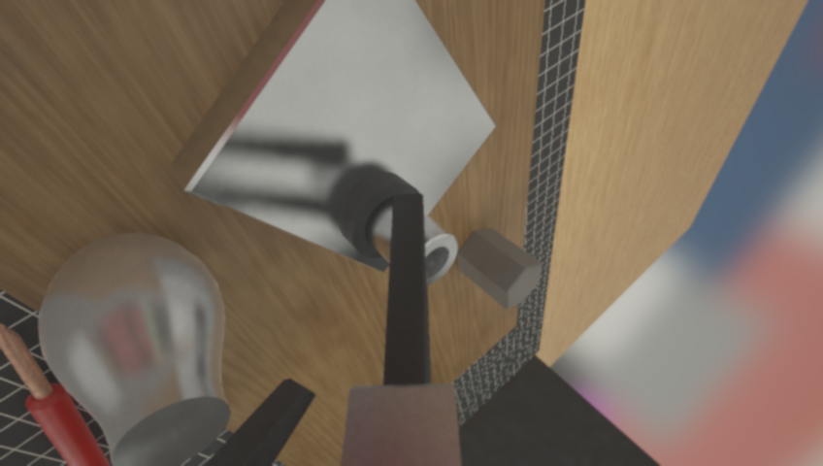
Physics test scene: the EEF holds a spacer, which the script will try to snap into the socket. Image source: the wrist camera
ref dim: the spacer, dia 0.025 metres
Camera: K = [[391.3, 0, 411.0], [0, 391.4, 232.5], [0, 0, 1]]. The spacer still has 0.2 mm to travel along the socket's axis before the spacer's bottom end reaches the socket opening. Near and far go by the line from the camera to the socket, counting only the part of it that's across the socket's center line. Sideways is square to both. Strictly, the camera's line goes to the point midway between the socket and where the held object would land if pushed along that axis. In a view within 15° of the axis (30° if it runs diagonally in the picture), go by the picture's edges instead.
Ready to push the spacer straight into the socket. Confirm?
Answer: Yes. It's lined up and straight, so slide it straight in.
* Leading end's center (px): [390, 222]
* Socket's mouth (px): [390, 222]
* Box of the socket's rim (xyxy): [365, 196, 413, 247]
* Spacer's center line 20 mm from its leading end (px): [418, 248]
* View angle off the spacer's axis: 49.8 degrees
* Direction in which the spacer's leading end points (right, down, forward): [-0.61, -0.52, 0.60]
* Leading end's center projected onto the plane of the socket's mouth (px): [389, 222]
